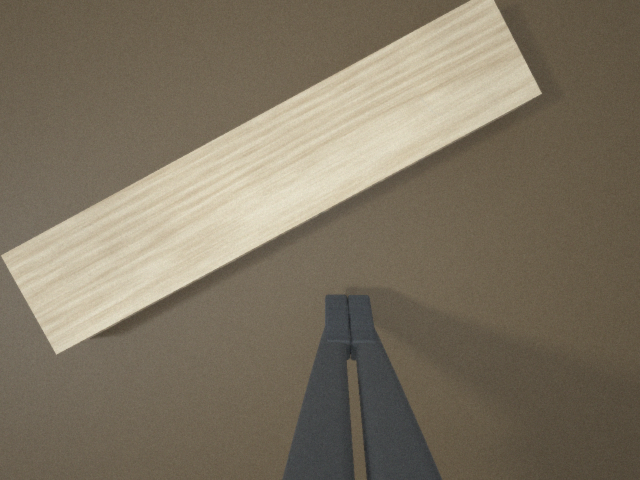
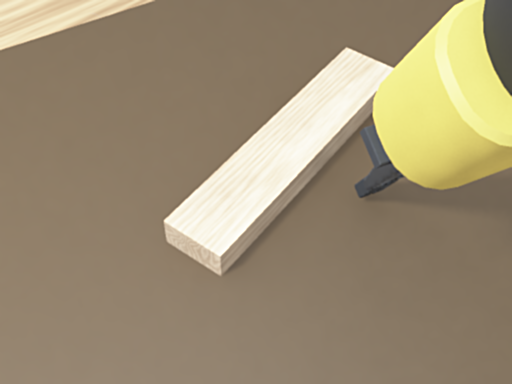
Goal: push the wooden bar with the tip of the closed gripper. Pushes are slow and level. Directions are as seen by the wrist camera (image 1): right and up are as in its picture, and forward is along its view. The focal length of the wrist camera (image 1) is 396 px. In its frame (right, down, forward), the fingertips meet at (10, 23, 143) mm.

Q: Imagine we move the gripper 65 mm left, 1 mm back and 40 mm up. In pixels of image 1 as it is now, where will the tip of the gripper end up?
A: (165, 193)

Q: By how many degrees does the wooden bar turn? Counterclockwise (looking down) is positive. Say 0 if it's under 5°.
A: -22

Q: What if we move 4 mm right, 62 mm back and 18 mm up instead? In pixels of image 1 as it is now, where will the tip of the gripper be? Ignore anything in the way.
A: (387, 266)

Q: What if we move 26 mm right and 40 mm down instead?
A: (418, 413)

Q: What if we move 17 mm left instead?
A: (301, 303)

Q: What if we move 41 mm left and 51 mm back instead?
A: (184, 338)
